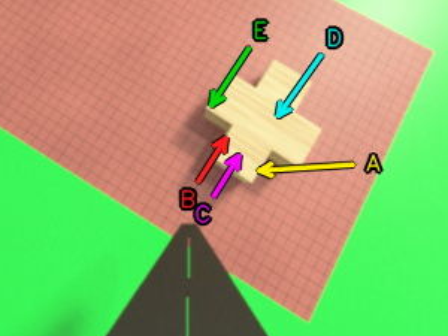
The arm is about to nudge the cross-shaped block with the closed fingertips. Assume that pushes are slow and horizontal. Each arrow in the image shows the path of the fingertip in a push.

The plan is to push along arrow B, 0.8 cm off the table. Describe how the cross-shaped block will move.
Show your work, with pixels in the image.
The push goes from (198, 181) to (225, 138).
In the image, it goes mostly up.
The center of mass is at (258, 122).
The push's line passes left of the center of mass.
Pushing up, left of the center of mass, turns it clockwise.
Answer: It slides, and turns clockwise by about 15° (seen from above).
